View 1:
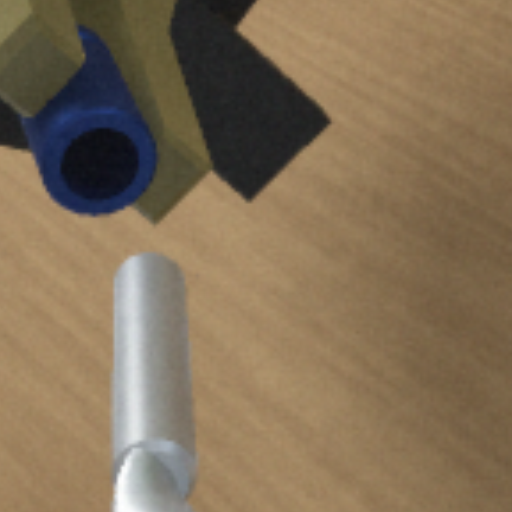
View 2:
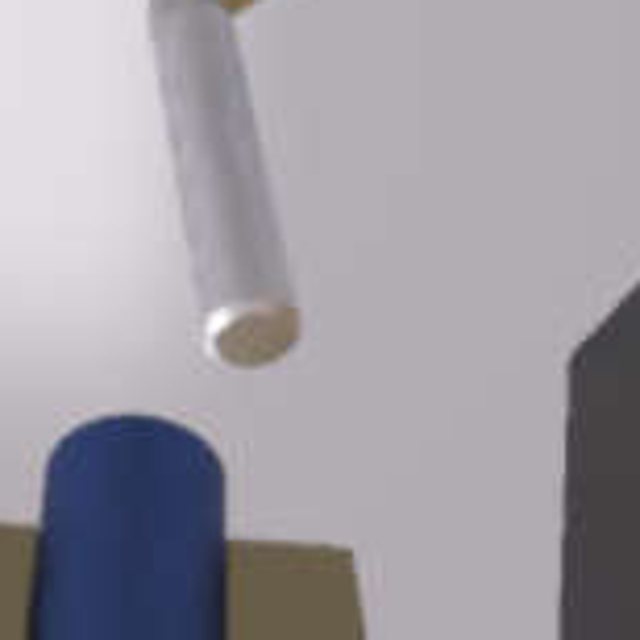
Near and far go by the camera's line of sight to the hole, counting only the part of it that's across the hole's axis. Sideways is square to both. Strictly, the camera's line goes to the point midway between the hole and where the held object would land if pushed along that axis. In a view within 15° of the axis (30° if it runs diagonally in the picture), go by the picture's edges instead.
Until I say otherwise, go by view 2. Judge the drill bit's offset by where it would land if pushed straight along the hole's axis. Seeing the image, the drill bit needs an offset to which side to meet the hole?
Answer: The left

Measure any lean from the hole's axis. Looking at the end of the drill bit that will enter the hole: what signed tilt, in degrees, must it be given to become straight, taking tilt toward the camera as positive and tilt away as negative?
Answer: 7.7°

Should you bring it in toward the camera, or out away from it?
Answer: Out away from it

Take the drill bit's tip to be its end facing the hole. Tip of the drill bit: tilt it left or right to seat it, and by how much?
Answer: Left by 8.4°
